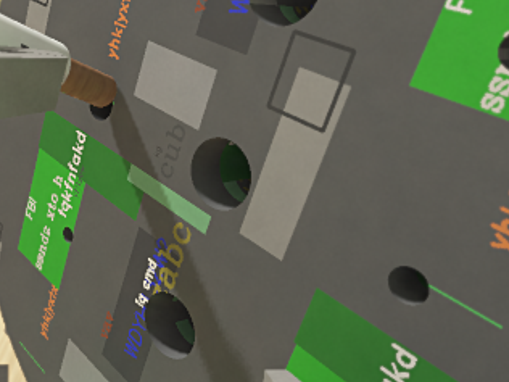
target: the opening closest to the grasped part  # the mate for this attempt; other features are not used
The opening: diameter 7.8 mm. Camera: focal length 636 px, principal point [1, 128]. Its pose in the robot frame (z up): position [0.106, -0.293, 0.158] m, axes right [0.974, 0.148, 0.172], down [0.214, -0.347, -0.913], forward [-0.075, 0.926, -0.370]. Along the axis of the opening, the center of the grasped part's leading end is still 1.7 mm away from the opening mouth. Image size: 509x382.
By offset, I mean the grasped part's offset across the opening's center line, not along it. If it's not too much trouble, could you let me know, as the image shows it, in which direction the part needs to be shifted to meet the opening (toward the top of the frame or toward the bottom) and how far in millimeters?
Toward the bottom of the frame, 3 mm
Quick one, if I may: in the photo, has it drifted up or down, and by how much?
Up, 3 mm
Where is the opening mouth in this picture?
[100, 103]
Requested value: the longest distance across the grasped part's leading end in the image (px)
33
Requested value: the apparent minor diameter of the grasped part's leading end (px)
25
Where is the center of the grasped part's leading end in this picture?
[103, 91]
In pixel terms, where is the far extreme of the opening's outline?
[89, 103]
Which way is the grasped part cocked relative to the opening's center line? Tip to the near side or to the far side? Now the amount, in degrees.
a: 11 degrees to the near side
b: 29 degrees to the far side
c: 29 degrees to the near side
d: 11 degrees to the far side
d
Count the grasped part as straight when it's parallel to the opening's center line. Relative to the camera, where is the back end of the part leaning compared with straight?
Toward the camera
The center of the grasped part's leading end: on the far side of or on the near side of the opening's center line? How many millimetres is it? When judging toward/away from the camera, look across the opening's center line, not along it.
3 mm to the near side
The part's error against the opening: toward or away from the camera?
Toward
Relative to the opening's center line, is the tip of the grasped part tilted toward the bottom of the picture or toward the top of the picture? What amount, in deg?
16 degrees down
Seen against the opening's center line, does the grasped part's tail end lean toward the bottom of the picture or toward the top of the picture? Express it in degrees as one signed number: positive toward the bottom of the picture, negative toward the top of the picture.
-16
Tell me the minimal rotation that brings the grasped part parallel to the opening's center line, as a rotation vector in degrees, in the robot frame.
[12, -15, -4]
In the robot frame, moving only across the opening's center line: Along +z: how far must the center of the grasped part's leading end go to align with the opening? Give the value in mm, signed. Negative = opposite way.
-4
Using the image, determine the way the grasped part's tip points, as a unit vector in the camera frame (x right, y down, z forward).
[0.70, 0.21, 0.68]
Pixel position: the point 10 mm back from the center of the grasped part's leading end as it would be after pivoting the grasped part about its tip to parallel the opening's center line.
[67, 92]
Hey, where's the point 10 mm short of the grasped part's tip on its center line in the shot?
[75, 79]
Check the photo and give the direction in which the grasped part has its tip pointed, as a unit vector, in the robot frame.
[0.68, 0.66, -0.33]
